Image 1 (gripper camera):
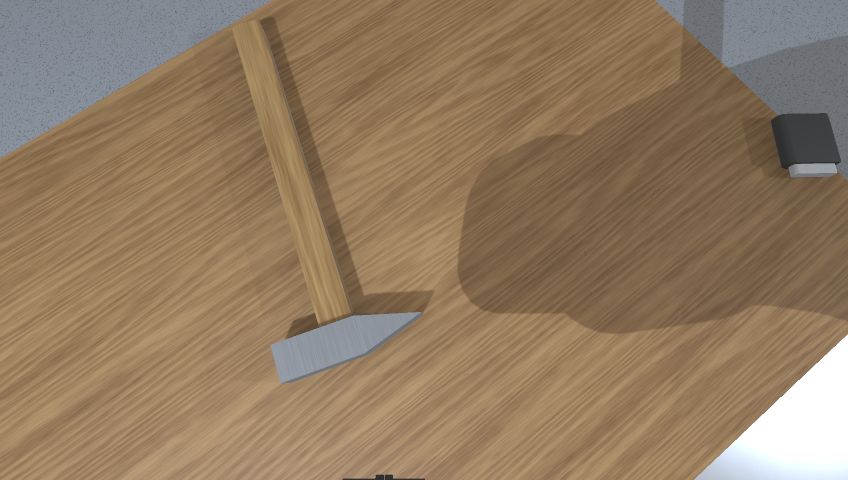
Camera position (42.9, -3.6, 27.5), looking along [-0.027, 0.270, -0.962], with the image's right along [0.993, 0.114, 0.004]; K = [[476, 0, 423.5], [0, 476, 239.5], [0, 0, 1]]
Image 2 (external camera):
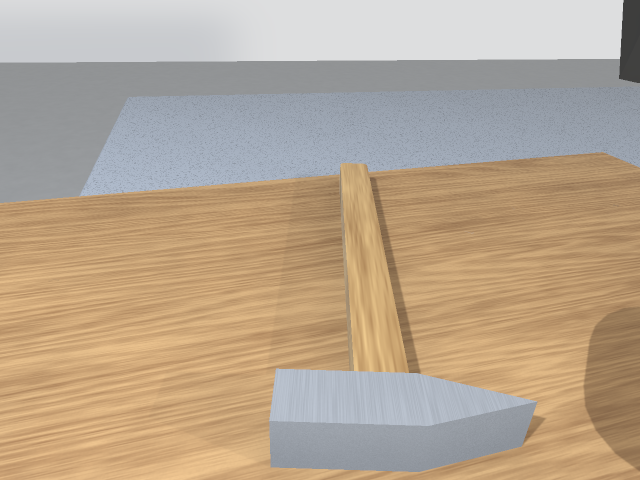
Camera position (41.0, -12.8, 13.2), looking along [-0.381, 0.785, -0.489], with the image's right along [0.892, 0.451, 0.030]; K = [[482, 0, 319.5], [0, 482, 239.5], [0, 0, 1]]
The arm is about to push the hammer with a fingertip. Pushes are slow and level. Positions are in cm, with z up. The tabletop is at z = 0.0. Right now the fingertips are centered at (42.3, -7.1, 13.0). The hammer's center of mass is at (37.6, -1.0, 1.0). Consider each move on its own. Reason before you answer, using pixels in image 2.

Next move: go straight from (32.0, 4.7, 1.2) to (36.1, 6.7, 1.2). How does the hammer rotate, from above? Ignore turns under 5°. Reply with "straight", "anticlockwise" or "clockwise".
Center of mass: (373, 381)
Path: (308, 257) to (404, 261)
Looking along the push, its line passes 7.6 cm left of the center of mass.
Pushing on the left turns it clockwise.
Answer: clockwise

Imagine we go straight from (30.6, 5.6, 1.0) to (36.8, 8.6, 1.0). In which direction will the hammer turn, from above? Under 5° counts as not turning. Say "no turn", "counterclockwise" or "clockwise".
Center of mass: (373, 381)
Path: (291, 245) to (429, 250)
Looking along the push, its line passes 9.0 cm left of the center of mass.
Pushing on the left turns it clockwise.
Answer: clockwise
